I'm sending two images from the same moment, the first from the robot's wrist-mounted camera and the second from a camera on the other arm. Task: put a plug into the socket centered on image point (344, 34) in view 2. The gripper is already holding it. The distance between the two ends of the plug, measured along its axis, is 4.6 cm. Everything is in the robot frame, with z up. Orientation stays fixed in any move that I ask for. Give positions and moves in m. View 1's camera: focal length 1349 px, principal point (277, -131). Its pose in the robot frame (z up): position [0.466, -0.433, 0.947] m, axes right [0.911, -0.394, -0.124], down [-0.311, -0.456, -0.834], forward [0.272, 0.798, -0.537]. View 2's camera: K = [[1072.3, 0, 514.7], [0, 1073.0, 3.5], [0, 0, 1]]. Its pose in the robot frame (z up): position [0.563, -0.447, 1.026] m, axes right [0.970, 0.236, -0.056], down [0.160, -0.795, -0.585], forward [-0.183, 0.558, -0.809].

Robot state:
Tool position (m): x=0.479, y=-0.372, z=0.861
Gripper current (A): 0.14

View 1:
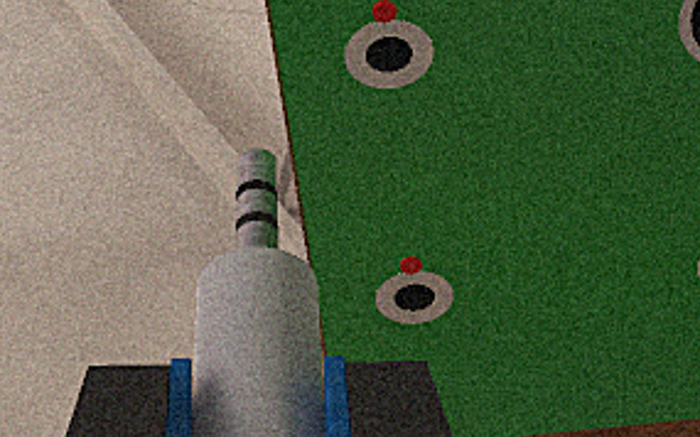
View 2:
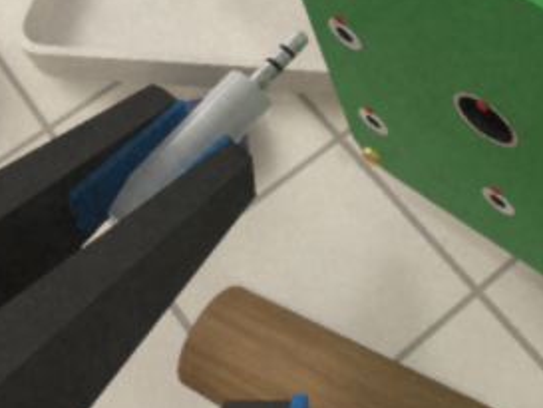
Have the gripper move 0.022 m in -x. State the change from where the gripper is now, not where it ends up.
x=-0.022, y=0.000, z=0.000
